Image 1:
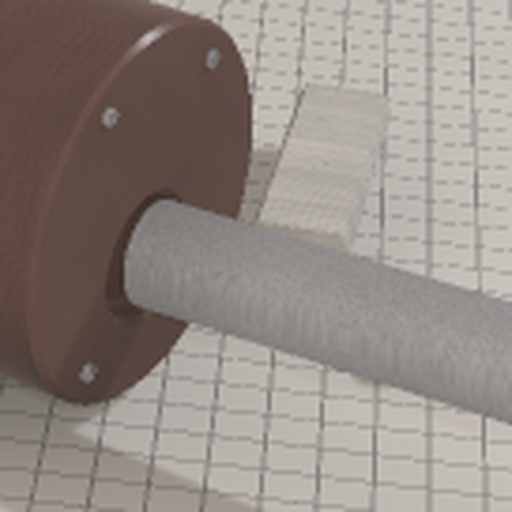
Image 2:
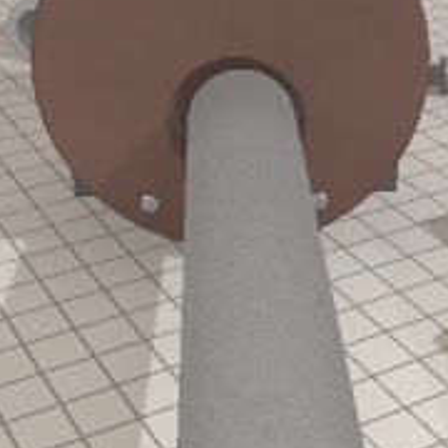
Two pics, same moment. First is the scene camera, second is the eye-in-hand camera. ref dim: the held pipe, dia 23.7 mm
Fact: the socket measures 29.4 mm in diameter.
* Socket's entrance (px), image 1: (146,258)
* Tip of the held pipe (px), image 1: (152,252)
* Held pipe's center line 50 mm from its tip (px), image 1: (360,316)
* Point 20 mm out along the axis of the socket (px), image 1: (225,287)
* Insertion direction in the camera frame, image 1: [-0.79, -0.31, 0.52]
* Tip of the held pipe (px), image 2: (241,120)
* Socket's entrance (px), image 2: (236,124)
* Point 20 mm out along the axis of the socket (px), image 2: (236,163)
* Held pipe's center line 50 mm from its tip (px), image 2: (250,222)
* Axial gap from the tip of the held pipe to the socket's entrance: 1 mm
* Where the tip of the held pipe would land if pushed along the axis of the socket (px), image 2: (241,119)
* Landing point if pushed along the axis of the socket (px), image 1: (149,251)
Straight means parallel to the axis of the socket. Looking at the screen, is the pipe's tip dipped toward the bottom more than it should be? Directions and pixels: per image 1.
Yes
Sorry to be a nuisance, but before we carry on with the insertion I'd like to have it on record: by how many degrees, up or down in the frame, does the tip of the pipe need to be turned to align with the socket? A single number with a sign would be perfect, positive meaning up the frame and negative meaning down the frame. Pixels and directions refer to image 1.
+3°
